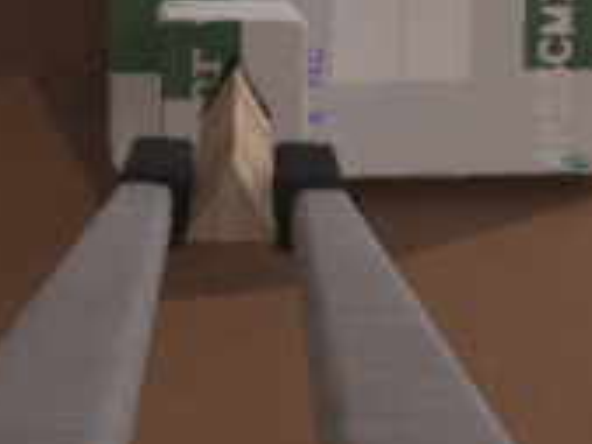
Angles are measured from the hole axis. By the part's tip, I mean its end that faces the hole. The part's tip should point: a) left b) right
a
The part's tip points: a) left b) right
b
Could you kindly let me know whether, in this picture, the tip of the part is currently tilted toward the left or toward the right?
The tip is tilted toward the right.
